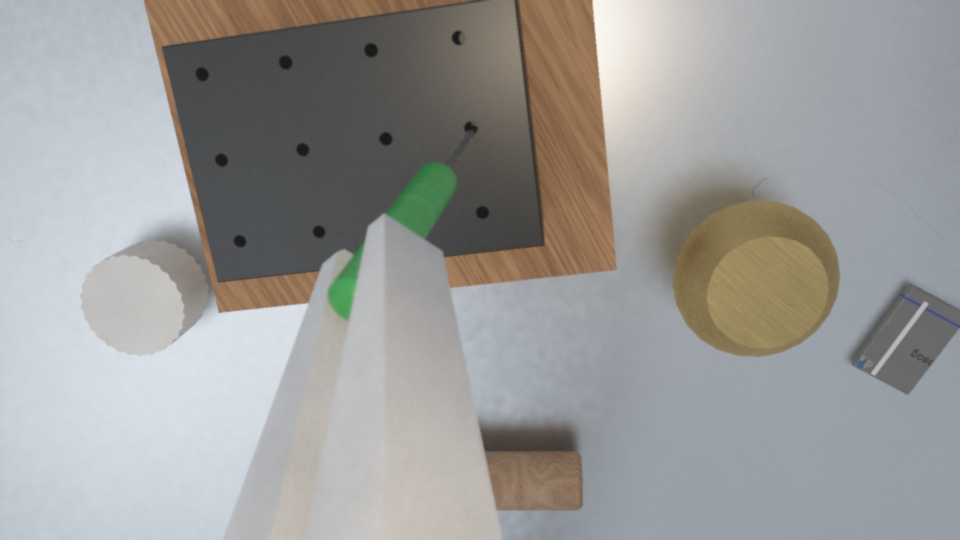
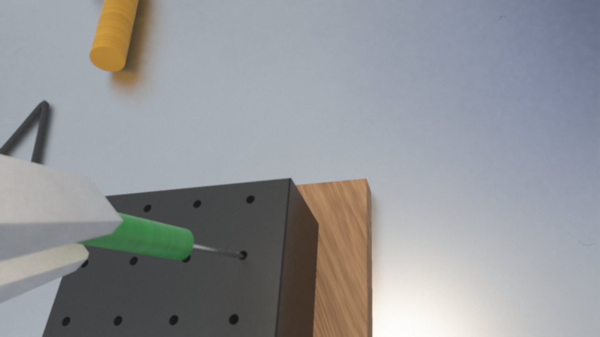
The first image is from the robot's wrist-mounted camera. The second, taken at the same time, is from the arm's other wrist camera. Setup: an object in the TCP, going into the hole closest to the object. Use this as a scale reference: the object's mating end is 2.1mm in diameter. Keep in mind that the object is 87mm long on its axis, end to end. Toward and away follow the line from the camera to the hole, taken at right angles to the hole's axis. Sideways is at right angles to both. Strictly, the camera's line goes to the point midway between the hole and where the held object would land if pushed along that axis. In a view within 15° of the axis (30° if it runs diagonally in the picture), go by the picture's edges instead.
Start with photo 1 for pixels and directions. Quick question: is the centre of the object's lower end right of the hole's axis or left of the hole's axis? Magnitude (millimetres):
0.7 mm right

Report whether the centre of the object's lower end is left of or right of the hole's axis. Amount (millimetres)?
0.7 mm right

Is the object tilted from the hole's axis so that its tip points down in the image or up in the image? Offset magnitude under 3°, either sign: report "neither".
up

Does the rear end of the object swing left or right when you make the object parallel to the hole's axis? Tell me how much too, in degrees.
11° right

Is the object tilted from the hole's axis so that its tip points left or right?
right
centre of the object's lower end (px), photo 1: (473, 130)
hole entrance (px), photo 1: (470, 128)
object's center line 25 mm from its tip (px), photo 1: (446, 167)
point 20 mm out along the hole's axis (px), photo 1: (464, 136)
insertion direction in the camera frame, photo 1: [0.07, -0.28, 0.96]
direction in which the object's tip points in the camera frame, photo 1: [0.26, -0.52, 0.81]
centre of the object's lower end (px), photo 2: (243, 256)
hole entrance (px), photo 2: (242, 255)
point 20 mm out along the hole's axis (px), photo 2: (220, 233)
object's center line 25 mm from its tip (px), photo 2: (198, 247)
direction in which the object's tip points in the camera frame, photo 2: [0.51, 0.27, 0.82]
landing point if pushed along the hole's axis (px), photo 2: (244, 256)
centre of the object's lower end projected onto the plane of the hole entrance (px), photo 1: (473, 130)

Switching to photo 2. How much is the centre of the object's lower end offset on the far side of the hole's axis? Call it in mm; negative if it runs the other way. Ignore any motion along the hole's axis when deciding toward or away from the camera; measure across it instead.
-0.9

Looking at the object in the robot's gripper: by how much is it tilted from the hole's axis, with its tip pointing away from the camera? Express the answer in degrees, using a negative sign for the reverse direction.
-1

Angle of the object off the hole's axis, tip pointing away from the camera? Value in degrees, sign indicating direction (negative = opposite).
-1
